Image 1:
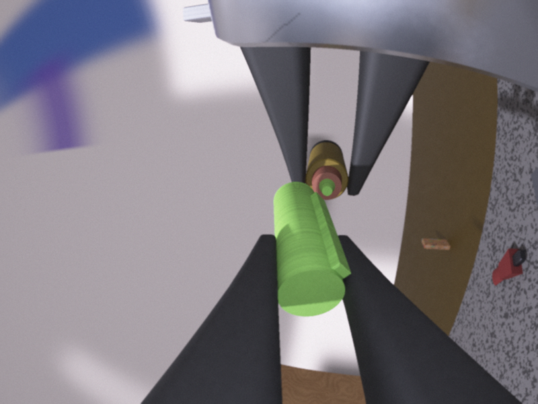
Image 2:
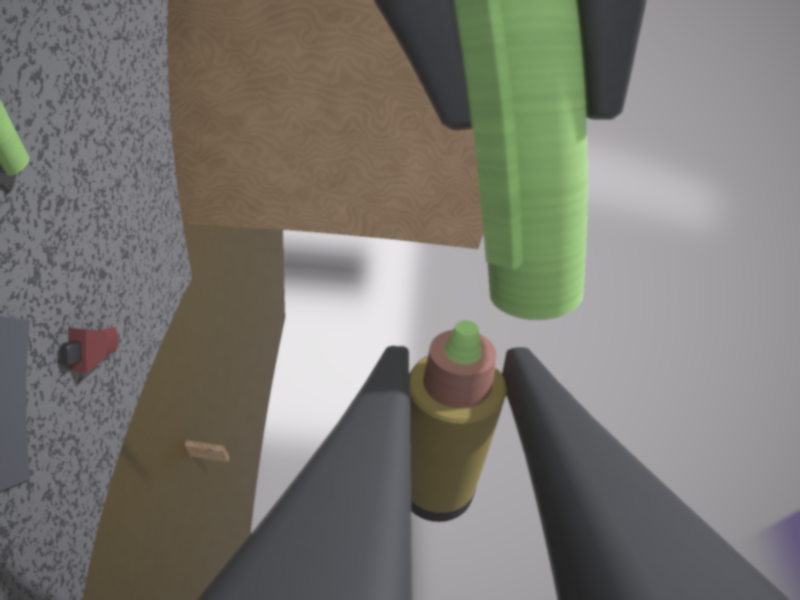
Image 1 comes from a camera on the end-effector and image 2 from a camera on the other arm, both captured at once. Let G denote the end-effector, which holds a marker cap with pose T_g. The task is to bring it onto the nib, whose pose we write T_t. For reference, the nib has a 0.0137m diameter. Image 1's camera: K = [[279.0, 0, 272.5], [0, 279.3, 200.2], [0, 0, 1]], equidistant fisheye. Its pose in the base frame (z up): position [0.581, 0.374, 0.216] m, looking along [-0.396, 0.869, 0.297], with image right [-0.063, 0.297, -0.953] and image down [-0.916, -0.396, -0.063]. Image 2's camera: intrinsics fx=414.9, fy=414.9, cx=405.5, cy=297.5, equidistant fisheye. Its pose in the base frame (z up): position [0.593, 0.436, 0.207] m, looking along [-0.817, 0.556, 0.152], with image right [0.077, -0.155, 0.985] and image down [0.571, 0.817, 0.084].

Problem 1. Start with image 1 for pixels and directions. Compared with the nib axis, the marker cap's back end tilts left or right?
Right

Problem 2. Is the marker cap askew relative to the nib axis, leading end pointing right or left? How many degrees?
Left, 11.1°

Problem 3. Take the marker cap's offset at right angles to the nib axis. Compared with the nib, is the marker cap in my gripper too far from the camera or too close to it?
It's too far from the camera.

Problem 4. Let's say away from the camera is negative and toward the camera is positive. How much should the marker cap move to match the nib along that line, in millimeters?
+4 mm

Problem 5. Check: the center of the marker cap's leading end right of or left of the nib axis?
Left

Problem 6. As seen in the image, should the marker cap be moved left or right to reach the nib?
Right

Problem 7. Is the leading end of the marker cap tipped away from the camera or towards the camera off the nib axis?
Towards

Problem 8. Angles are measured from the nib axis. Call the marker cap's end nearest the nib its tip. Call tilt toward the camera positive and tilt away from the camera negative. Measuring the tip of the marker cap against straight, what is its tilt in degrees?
+3.5°
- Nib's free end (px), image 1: (327, 191)
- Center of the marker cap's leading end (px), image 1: (295, 201)
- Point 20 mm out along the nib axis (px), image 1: (327, 212)
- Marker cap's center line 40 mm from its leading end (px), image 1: (307, 269)
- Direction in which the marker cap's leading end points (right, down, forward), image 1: [-0.01, -0.46, 0.89]
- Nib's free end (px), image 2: (466, 327)
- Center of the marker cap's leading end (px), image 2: (536, 293)
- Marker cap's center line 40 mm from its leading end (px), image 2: (523, 55)
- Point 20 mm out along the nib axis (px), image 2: (482, 222)
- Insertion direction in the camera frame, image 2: [-0.03, 0.81, 0.58]
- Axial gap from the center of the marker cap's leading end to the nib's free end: 5 mm
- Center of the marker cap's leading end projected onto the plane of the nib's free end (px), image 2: (530, 317)
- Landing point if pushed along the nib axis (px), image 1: (296, 196)
